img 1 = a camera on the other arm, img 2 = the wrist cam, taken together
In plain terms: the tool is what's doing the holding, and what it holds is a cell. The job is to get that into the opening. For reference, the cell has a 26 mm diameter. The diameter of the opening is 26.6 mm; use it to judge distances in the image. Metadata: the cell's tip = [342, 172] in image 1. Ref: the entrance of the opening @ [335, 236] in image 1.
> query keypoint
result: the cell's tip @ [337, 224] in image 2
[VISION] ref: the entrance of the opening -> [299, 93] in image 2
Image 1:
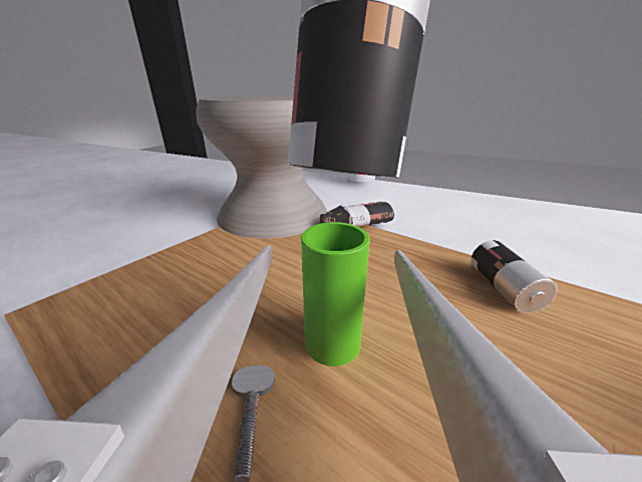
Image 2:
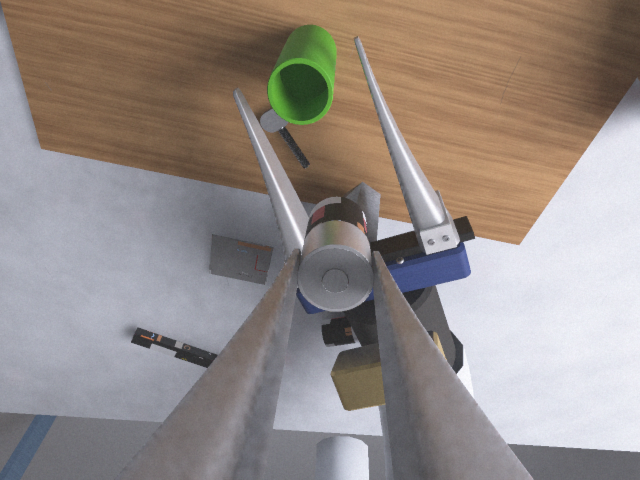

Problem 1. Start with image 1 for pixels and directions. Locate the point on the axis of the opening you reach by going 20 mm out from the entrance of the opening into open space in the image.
[336, 193]

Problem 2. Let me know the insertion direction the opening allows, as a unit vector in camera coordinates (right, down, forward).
[0.00, 0.88, 0.47]

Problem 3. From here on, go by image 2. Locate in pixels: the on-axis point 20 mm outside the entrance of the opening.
[295, 110]

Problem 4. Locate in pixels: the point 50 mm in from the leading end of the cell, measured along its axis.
[335, 279]

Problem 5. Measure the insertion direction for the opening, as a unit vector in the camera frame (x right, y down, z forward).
[0.06, -0.64, 0.77]

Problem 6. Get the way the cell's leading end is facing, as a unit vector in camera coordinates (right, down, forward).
[0.05, -0.41, 0.91]

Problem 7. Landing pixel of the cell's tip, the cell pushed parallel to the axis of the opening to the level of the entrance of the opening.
[338, 176]

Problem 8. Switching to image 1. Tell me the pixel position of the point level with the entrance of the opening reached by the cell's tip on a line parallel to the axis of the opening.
[338, 307]

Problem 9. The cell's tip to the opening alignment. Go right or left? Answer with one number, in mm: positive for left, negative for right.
1.8

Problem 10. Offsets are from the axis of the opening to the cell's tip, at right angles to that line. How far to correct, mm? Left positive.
1.8 mm

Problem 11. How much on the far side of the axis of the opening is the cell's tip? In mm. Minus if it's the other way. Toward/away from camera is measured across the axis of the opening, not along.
-47.4

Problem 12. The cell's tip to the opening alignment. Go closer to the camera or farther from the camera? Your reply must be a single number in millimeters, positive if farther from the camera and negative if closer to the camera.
47.4

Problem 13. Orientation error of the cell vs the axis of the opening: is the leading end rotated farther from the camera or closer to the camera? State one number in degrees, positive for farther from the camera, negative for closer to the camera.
-14
